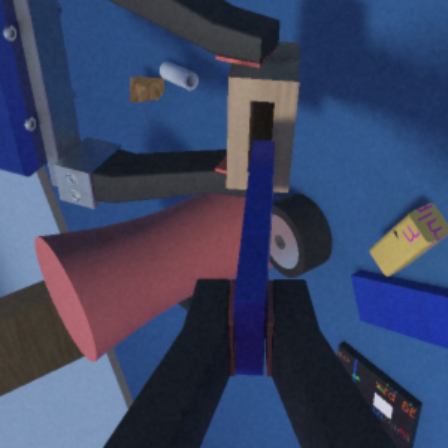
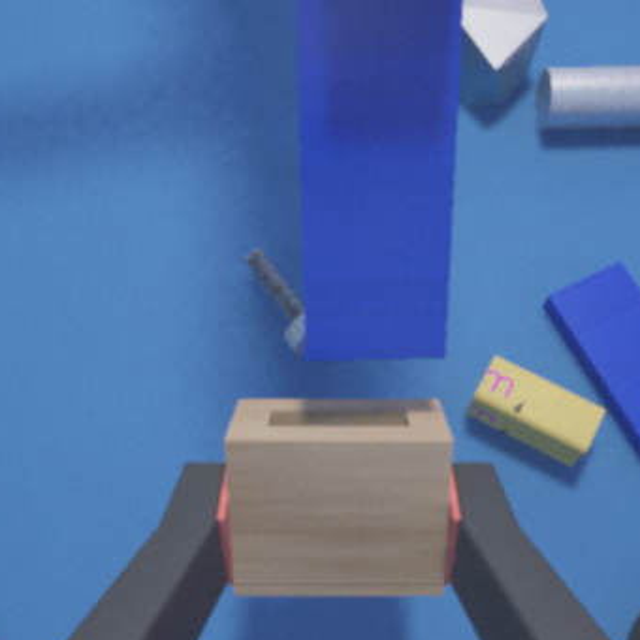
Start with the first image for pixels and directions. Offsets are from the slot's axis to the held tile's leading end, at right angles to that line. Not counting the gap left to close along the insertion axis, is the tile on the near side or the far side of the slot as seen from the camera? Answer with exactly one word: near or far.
far

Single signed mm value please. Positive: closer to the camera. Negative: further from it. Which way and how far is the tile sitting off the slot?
-6.3

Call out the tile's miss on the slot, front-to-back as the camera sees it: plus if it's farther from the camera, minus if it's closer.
+6.3 mm

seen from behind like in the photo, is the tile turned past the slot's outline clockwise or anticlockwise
anticlockwise

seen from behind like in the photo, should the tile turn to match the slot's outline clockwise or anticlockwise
clockwise

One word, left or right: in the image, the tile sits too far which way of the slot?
right

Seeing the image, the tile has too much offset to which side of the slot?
The right

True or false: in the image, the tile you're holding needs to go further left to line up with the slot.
True
